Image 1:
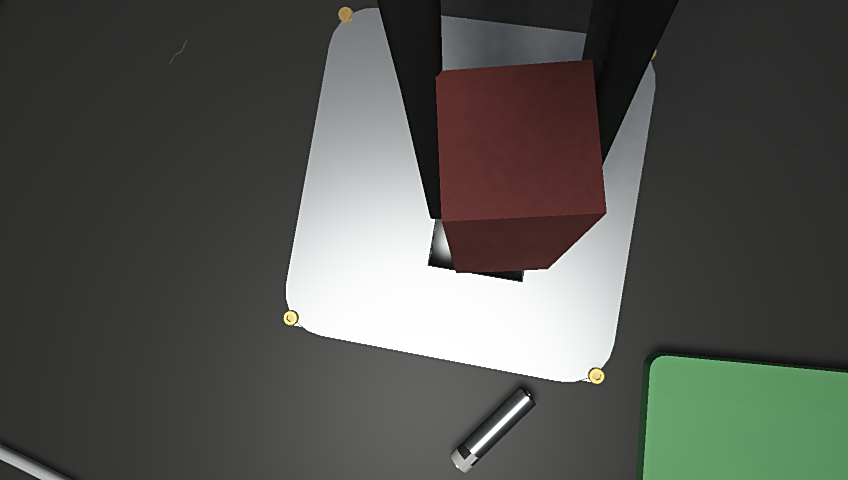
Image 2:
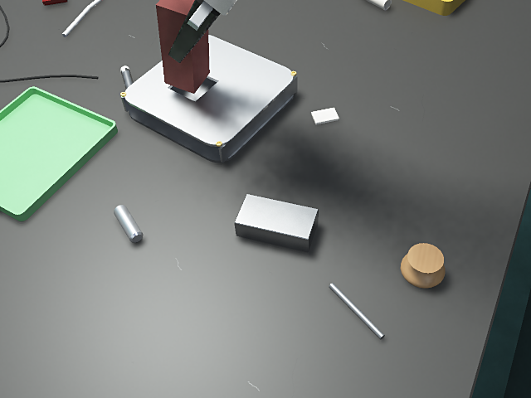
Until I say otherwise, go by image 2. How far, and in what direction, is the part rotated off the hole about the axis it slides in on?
13 degrees counterclockwise

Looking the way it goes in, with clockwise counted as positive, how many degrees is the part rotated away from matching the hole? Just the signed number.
-13

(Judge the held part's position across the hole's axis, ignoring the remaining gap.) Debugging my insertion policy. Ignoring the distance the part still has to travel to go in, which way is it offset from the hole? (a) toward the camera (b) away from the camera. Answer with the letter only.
a

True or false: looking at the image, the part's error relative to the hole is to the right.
False

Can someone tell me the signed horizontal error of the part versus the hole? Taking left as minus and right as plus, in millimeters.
-5 mm

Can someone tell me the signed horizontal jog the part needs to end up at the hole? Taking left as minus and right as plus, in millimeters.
+5 mm

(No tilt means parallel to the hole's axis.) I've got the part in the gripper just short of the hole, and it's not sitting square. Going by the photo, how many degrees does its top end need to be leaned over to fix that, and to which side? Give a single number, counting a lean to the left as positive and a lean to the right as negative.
5°

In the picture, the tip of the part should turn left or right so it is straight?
right

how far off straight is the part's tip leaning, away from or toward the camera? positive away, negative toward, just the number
+5°
